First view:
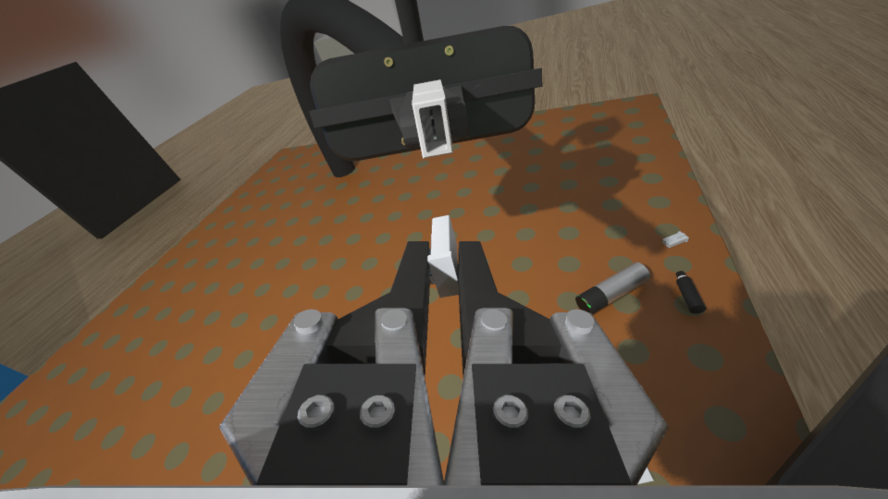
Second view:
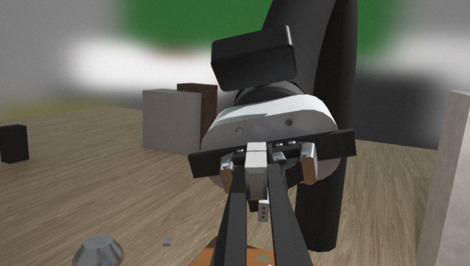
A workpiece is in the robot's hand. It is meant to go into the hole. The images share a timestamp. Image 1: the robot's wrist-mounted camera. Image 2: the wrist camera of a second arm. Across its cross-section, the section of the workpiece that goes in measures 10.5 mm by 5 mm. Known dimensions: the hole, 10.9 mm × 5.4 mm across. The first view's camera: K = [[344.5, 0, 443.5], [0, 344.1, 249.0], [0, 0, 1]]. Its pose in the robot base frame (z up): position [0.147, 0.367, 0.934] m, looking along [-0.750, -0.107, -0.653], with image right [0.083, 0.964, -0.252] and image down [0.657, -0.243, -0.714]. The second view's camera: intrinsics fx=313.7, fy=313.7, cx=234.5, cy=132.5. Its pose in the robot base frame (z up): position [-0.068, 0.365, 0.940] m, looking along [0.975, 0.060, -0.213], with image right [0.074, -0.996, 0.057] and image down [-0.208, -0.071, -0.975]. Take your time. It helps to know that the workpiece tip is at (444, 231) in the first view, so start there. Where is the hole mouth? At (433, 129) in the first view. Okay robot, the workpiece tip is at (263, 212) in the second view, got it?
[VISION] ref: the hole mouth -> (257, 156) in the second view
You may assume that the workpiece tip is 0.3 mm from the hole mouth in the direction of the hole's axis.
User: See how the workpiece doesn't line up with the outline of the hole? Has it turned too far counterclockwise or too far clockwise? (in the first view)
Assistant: counterclockwise

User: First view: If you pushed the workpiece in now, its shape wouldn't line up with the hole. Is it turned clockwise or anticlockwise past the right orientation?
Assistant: It's turned anticlockwise past it.

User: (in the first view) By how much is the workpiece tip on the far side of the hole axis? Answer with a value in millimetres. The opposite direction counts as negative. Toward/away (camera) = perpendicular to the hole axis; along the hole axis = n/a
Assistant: 29.0

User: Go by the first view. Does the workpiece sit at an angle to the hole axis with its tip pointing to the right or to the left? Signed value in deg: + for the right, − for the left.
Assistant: 3.0

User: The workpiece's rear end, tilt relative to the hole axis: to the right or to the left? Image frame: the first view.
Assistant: Left

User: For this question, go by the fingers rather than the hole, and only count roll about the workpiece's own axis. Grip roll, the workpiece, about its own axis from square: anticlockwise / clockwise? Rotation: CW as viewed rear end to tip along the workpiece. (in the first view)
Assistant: Anticlockwise
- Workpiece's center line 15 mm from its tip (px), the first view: (445, 262)
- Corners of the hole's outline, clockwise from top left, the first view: (418, 108), (440, 104), (447, 149), (426, 153)
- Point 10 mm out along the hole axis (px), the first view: (434, 142)
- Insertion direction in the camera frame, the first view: [-0.05, -0.57, 0.82]
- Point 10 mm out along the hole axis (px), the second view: (257, 147)
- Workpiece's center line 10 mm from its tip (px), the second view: (264, 201)
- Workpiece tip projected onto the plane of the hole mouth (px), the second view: (263, 213)
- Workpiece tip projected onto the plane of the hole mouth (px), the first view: (444, 231)
